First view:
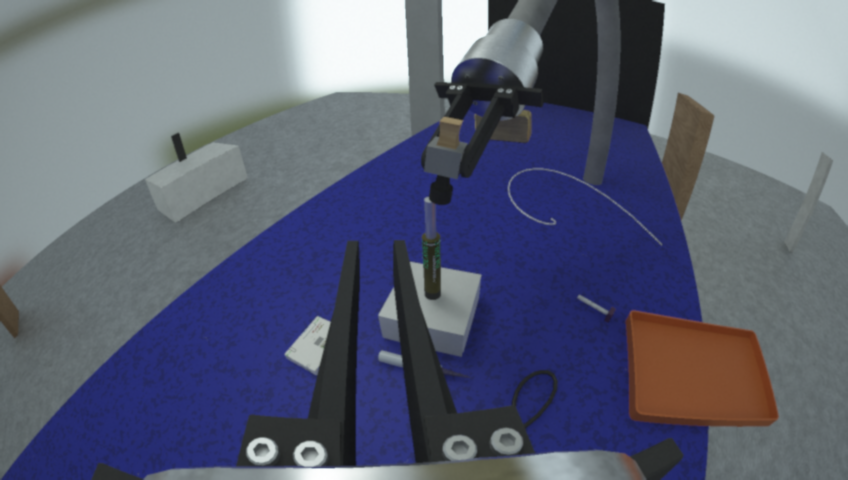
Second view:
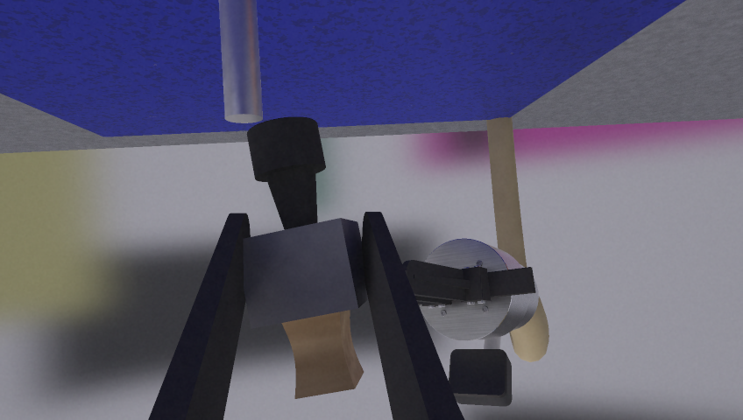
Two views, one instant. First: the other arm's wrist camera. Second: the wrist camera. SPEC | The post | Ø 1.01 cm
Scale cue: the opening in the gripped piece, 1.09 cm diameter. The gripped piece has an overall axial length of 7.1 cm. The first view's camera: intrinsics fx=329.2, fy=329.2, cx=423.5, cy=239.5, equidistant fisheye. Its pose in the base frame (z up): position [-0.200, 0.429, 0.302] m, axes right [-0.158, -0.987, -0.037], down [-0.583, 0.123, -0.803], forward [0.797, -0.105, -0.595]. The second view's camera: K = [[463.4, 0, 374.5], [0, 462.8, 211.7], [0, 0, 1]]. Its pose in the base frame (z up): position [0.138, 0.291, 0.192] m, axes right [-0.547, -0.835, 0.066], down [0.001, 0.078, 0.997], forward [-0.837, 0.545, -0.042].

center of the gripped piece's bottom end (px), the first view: (439, 199)
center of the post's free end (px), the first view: (429, 199)
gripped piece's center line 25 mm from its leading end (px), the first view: (443, 173)
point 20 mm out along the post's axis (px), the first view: (429, 179)
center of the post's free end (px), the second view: (244, 118)
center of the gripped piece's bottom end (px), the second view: (282, 128)
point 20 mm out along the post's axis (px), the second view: (248, 190)
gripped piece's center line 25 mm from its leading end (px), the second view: (299, 216)
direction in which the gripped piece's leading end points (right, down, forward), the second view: [-0.20, -0.98, 0.08]
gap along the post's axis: 3.0 mm
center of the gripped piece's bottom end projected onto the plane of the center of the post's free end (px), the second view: (281, 117)
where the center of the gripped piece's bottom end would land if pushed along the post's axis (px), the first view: (439, 202)

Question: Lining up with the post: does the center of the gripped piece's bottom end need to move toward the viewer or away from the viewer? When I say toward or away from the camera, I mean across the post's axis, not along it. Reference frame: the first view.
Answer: away

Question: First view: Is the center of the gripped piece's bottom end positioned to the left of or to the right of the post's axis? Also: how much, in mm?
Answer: 8.7 mm right

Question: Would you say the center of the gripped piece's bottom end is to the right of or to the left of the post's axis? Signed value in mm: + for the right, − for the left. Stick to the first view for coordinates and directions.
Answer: 8.7

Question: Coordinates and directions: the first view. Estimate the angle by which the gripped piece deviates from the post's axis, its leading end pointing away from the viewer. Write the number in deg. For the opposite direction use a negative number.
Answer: 0.8

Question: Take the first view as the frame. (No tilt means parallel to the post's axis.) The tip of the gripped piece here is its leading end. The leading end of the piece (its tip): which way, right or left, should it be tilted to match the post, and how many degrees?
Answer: Right, 8.1°

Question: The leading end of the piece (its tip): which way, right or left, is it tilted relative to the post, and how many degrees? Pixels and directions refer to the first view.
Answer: Left, 8.1°
